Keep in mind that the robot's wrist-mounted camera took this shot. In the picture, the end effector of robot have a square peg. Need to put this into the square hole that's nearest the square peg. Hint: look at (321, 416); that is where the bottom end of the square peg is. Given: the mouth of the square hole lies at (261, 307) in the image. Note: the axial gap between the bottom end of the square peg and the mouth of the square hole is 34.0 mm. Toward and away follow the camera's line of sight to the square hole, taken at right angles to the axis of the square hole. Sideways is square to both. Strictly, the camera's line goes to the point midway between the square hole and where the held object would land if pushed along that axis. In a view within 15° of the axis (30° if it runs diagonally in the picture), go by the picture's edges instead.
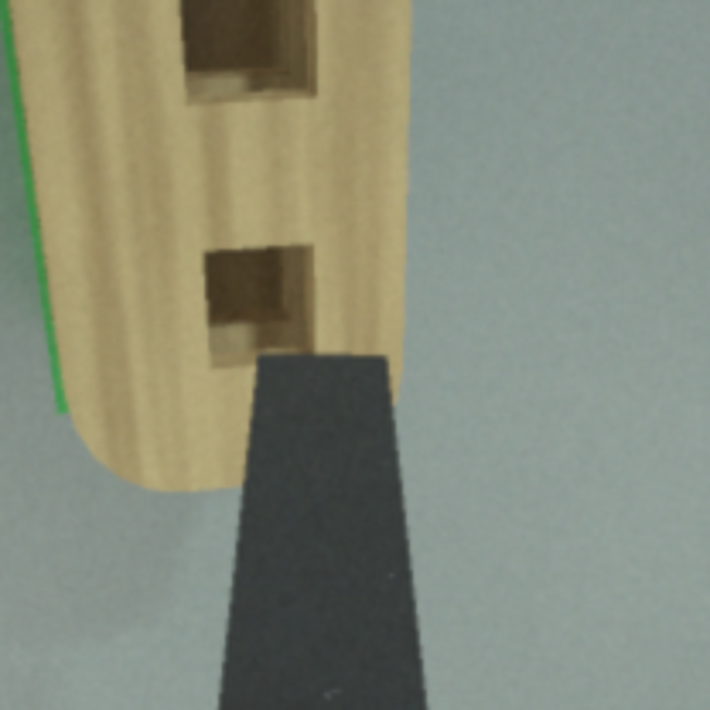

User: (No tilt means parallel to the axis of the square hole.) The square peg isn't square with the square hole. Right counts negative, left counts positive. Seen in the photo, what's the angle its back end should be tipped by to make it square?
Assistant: -10°
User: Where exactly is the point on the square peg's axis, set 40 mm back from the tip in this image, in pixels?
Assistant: (321, 641)
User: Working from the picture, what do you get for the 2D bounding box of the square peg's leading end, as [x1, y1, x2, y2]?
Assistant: [265, 358, 379, 472]
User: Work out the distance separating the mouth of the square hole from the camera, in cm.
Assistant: 15.7 cm
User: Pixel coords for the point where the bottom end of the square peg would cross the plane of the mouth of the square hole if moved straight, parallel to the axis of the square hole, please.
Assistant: (258, 306)
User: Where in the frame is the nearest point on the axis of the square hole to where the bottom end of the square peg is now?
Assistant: (324, 418)
